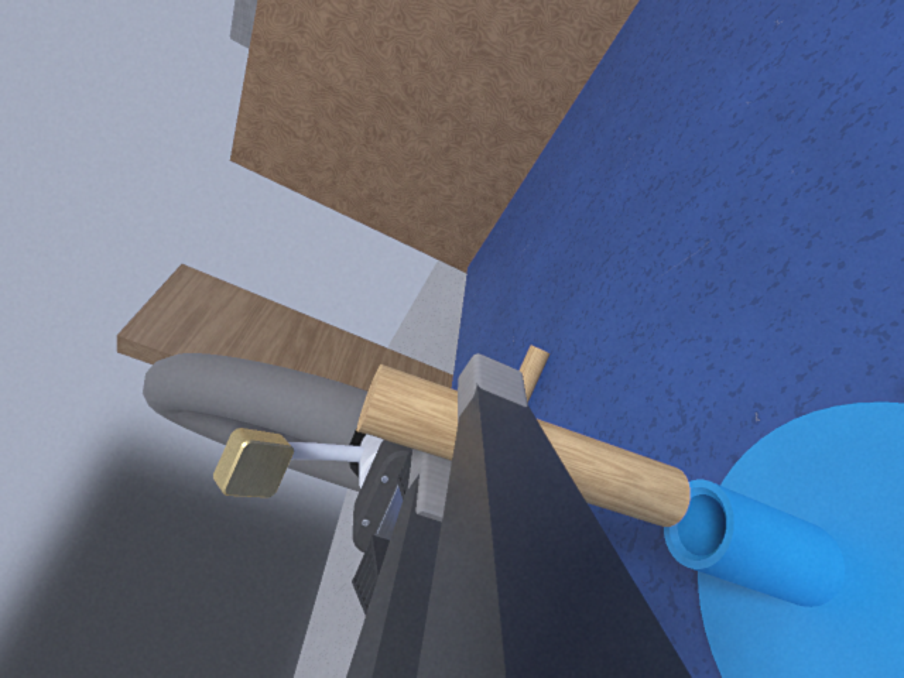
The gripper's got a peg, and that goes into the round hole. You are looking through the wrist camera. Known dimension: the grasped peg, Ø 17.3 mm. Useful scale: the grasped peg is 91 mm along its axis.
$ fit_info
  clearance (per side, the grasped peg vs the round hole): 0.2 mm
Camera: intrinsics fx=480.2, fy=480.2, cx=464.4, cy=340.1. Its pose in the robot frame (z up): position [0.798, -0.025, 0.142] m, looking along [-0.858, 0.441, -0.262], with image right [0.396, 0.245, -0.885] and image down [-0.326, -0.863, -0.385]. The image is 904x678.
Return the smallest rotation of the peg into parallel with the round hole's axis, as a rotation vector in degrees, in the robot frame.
[-2, 3, 0]
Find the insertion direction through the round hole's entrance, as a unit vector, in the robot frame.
[0.00, 0.00, -1.00]
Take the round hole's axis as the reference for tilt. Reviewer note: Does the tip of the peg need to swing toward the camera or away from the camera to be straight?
The tip needs to swing 2° away from the camera.
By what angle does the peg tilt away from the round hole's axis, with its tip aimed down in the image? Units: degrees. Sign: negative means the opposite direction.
-2
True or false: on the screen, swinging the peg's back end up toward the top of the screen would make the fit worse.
False
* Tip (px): [667, 496]
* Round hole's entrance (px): [696, 522]
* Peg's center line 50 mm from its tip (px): [516, 446]
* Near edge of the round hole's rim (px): [720, 532]
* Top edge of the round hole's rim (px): [704, 493]
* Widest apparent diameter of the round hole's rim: 61 px
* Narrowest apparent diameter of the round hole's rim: 48 px
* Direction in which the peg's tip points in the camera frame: [0.91, 0.34, 0.24]
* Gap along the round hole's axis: 12 mm
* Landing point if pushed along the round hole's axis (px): [697, 507]
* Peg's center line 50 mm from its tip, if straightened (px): [521, 439]
